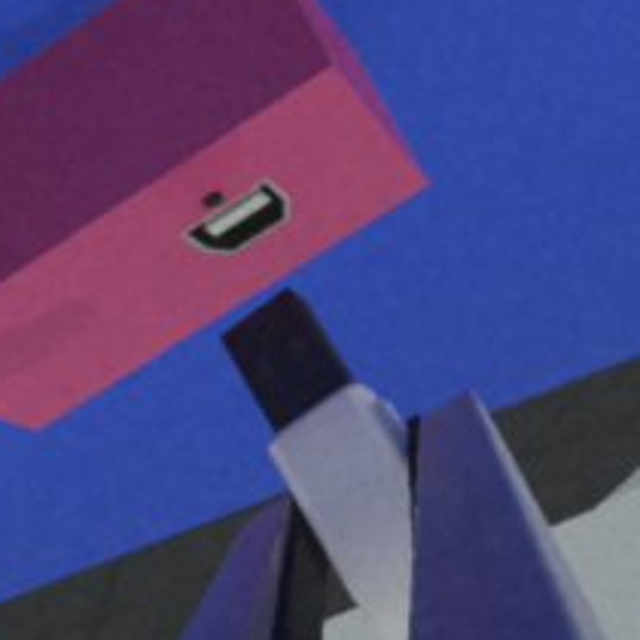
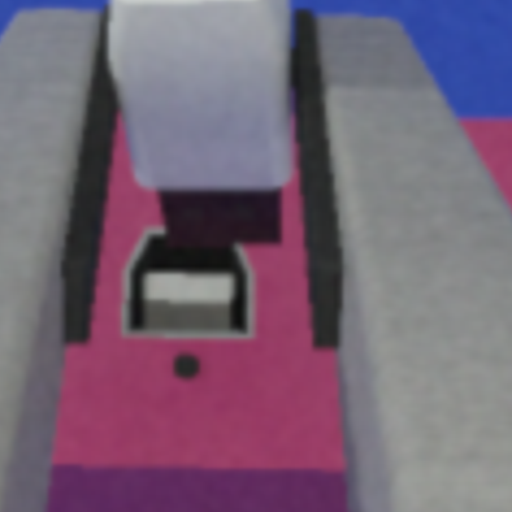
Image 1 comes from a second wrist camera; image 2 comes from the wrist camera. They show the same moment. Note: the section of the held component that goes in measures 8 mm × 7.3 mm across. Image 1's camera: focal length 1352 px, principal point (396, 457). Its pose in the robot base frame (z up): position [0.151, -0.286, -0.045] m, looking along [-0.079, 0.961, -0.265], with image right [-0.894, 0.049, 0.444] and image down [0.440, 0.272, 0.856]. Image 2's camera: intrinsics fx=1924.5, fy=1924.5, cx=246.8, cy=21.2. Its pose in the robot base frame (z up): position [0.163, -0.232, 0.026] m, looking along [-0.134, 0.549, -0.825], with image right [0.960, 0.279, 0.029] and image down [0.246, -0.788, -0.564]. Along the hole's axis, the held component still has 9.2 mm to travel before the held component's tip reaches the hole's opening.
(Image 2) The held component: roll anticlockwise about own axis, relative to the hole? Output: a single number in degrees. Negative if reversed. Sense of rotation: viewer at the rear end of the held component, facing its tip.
0
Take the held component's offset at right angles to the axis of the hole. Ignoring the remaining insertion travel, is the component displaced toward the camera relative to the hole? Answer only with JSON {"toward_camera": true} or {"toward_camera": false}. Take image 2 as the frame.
{"toward_camera": false}
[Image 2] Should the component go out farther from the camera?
No
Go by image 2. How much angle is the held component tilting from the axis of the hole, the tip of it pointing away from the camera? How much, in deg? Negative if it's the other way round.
+3
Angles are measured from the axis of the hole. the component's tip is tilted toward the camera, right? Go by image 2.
no
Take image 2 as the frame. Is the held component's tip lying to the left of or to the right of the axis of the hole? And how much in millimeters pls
Right, 3 mm
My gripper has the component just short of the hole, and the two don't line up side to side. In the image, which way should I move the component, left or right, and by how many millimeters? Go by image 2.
Left, 3 mm
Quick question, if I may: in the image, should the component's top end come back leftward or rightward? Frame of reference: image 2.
It should come back 4° rightward.
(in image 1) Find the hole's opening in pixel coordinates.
(242, 221)
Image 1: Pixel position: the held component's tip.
(268, 321)
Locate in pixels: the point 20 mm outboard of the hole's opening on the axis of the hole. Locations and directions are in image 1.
(333, 400)
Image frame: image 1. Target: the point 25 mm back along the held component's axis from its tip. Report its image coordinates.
(398, 540)
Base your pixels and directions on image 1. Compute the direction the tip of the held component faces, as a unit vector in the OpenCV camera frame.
[-0.49, -0.81, 0.33]
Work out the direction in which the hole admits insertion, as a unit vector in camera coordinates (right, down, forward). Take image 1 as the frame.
[-0.44, -0.86, 0.26]
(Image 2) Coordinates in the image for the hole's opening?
(188, 282)
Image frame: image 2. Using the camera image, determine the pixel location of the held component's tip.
(225, 200)
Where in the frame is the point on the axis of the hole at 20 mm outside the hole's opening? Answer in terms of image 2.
(189, 146)
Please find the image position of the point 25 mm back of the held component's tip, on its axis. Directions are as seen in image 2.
(201, 20)
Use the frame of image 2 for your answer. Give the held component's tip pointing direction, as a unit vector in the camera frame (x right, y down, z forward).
[0.05, 0.52, 0.86]
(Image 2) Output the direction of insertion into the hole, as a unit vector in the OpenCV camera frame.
[-0.03, 0.56, 0.83]
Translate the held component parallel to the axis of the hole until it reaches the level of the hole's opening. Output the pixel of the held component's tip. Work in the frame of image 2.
(223, 260)
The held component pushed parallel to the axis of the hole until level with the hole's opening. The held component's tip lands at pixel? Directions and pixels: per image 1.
(228, 241)
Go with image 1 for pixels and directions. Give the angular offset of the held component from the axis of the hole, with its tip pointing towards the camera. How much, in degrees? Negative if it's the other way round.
-4
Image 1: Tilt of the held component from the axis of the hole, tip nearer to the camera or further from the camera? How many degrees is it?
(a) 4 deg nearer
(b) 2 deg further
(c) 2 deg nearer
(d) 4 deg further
d
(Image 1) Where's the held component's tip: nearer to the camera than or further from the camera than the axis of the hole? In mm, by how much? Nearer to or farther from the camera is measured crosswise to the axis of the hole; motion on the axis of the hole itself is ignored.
Further, 2 mm
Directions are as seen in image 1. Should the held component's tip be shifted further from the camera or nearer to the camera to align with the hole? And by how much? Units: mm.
Nearer, 2 mm
